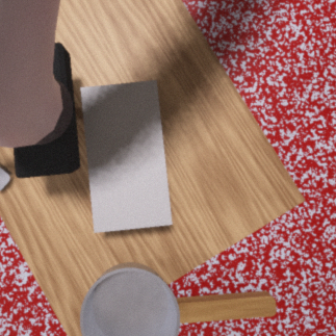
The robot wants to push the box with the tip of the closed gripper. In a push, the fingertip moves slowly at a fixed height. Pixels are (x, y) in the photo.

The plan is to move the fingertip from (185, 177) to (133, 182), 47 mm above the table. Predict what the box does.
It slides, and turns clockwise by about 25° (seen from above).
